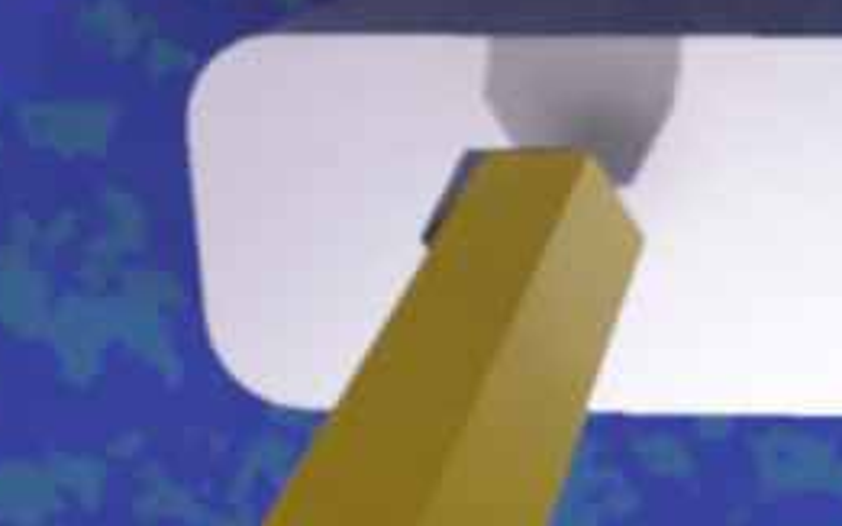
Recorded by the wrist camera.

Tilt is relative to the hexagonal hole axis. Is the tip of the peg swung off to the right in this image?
No.
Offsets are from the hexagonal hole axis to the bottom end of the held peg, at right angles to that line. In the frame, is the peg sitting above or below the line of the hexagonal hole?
Above
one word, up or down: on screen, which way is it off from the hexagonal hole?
up
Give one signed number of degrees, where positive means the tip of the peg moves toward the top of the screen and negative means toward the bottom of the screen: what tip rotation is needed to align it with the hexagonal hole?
-6.0
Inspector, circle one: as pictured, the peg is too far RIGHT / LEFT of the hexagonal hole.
Right
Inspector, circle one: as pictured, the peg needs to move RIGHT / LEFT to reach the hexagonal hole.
Left
